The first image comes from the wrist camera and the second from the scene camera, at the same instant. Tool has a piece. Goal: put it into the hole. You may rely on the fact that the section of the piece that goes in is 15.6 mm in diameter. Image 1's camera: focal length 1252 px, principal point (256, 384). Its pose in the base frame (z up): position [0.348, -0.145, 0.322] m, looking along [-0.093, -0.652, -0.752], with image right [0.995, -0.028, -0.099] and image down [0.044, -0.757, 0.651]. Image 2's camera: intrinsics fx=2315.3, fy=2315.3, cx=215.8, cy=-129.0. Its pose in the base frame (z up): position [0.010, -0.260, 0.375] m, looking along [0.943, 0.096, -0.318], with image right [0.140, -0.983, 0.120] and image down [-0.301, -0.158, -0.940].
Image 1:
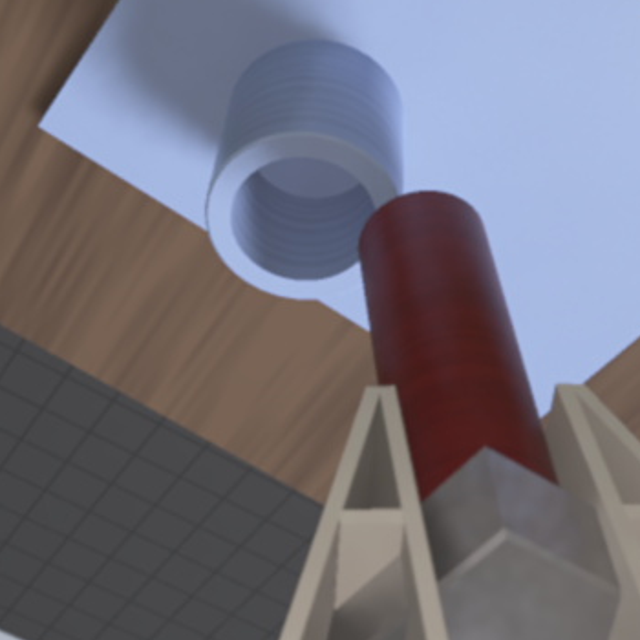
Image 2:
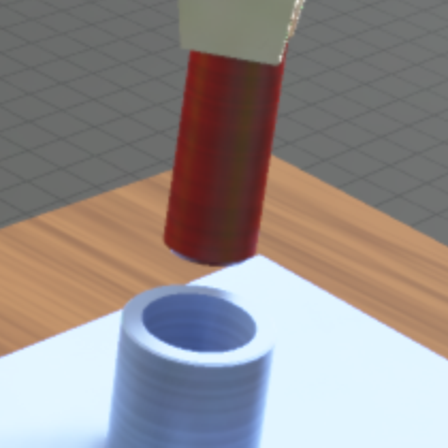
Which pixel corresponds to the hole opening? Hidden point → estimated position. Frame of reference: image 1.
(302, 221)

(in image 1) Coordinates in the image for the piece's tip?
(420, 239)

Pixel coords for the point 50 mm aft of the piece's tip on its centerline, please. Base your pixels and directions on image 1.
(487, 547)

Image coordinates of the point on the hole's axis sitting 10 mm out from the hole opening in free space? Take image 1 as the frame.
(297, 267)

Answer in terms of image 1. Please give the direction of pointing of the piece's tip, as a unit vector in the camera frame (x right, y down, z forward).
[-0.02, -0.65, 0.76]

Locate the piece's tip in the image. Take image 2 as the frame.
(208, 251)

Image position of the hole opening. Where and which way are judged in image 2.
(199, 322)

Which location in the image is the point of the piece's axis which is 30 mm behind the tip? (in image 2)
(234, 79)

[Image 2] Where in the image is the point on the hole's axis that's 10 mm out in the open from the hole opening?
(206, 267)

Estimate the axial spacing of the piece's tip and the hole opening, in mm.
5 mm

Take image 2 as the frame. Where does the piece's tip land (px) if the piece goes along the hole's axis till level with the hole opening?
(205, 278)

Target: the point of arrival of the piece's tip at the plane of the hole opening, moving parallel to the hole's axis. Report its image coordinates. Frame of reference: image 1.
(420, 216)

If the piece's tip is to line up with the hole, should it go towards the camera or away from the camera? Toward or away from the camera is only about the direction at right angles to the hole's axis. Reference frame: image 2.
towards

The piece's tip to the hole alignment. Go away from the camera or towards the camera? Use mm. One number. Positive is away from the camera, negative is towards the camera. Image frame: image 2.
-15

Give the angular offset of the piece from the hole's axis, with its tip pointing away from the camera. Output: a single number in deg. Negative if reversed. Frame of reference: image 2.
-7

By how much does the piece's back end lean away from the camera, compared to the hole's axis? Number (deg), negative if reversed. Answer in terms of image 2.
7

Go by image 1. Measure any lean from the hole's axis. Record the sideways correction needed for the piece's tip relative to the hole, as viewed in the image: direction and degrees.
Right, 7°

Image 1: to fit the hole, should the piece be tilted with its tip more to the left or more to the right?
right
